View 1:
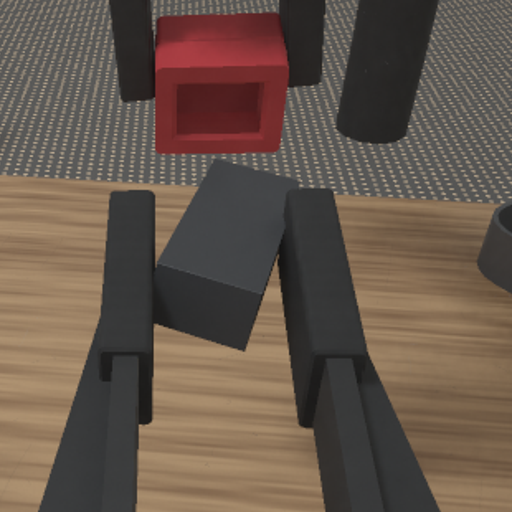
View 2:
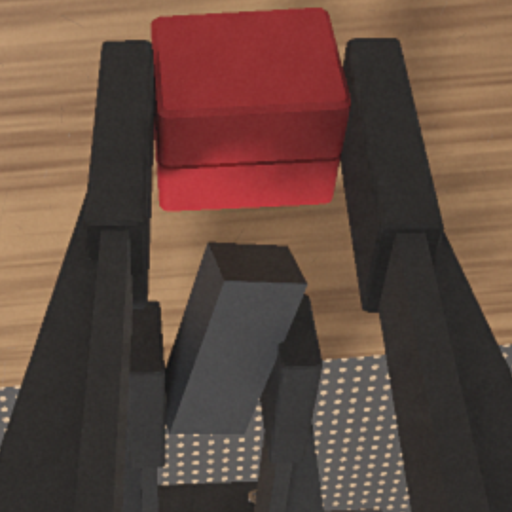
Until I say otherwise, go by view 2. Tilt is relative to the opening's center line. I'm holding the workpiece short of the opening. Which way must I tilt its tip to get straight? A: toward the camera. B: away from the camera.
A
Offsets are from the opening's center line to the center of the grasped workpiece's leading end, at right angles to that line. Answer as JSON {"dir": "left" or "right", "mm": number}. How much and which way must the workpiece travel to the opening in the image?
{"dir": "left", "mm": 5}
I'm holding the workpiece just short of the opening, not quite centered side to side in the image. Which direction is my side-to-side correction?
Leftward.
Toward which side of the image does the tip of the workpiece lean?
Right
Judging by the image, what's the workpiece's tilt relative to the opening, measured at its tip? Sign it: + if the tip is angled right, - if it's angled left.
12°
